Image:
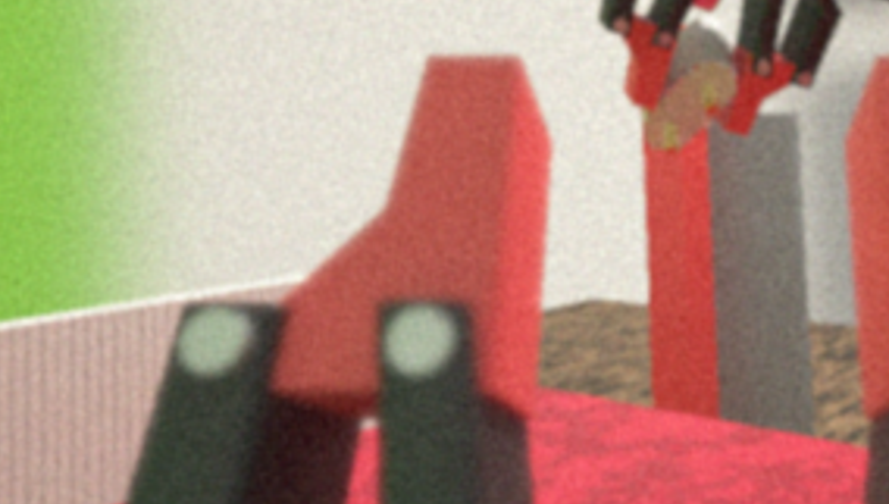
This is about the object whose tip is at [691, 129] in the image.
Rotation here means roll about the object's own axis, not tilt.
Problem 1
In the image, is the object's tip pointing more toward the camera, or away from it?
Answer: toward
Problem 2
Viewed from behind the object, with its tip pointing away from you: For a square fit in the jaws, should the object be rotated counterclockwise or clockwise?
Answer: clockwise
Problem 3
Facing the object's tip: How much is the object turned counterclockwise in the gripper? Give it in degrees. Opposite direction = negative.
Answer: -22
